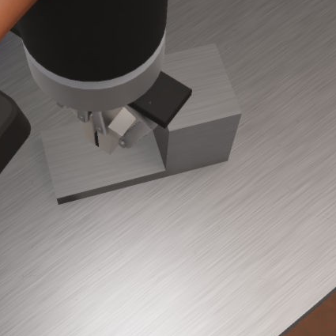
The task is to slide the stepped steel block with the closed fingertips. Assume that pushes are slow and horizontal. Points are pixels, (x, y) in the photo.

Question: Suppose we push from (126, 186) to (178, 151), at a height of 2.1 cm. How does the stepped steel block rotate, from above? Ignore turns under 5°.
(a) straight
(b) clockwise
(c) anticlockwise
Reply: c
